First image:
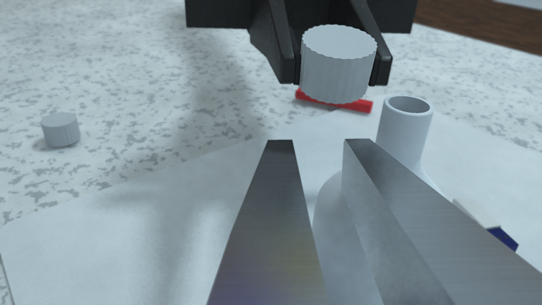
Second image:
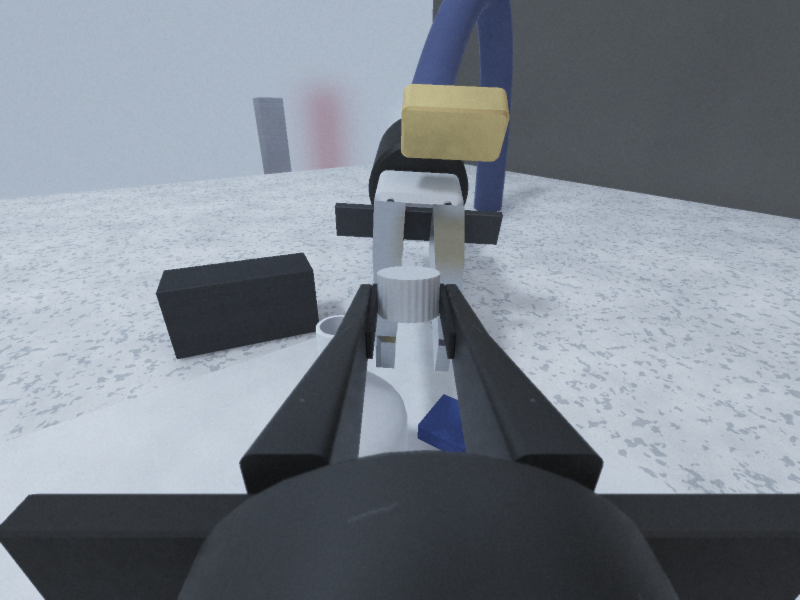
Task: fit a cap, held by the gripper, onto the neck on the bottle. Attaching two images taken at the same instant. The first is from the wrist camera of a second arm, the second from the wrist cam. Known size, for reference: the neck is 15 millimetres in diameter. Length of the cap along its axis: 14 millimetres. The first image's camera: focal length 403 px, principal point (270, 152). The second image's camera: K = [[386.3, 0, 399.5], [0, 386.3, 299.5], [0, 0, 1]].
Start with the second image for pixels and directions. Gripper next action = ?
Tilt the cap's top 10.0 degrees closer to the camera, pivoting on its bottom. Move the cap 24 mm left and 3 mm farther from the camera. Then slide it straight on.
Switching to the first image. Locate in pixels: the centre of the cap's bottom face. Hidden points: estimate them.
(331, 84)
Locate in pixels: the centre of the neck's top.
(408, 104)
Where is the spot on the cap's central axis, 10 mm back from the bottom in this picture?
(337, 53)
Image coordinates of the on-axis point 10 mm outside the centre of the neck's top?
(416, 72)
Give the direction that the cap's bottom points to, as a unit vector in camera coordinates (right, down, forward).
[-0.05, 0.75, 0.66]
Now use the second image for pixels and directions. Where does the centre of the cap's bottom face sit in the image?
(408, 312)
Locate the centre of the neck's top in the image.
(337, 325)
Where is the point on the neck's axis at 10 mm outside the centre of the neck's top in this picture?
(335, 299)
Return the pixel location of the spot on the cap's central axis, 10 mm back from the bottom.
(408, 283)
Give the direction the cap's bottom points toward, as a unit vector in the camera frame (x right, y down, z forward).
[0.00, 0.96, 0.29]
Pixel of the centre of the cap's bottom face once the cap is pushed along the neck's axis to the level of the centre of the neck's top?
(408, 326)
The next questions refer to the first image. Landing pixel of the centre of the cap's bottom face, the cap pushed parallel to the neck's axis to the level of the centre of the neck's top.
(329, 101)
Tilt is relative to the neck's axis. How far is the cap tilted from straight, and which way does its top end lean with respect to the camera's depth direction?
9.5 degrees, top end toward the camera
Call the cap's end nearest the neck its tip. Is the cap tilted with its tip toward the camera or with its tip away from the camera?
It's tilted 9.5° with its tip away from the camera.
